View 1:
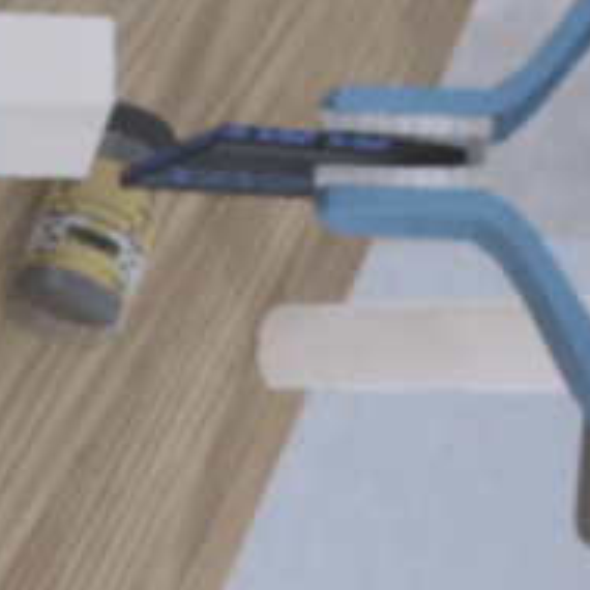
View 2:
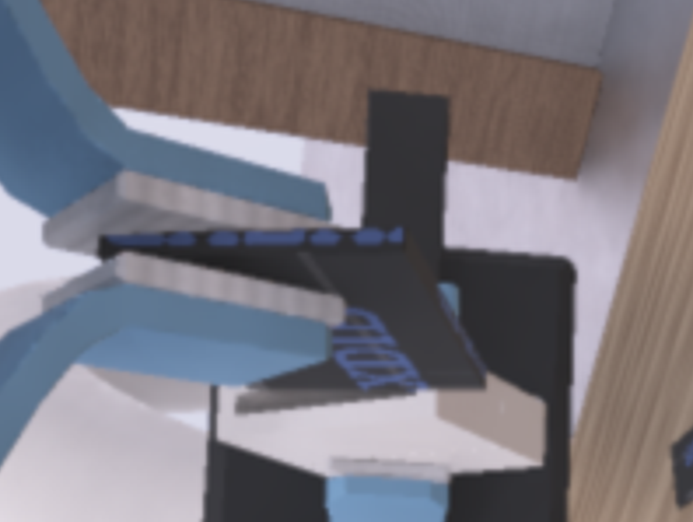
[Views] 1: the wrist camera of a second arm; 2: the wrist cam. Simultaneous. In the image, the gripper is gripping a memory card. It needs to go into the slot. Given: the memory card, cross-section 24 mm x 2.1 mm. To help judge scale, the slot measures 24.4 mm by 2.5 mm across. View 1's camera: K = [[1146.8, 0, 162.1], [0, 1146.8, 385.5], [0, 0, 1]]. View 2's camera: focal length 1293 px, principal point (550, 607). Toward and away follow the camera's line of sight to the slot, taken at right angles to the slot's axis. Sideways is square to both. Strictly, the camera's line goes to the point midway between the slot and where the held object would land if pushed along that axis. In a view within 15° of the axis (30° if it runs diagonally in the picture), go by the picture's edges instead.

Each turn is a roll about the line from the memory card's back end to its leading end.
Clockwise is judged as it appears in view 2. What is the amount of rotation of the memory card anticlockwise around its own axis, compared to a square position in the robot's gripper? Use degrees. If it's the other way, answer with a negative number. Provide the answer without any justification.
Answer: -2

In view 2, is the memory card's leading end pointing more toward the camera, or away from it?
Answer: away

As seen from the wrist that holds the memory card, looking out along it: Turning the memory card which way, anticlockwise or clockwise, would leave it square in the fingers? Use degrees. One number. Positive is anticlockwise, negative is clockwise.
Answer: 2
